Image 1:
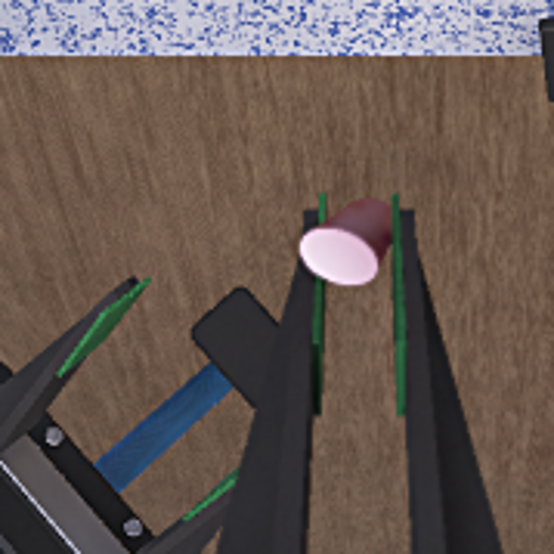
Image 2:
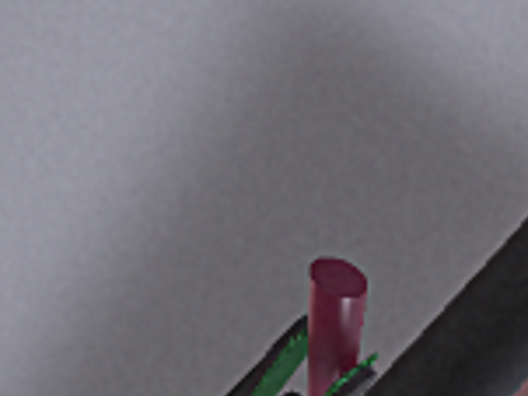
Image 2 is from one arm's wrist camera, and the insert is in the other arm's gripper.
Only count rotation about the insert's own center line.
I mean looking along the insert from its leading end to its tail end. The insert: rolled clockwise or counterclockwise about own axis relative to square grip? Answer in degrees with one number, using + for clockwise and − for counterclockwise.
-22
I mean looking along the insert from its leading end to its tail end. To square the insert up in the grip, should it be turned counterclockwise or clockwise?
clockwise
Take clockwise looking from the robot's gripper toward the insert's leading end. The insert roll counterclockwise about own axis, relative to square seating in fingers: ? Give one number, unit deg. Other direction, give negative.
-22
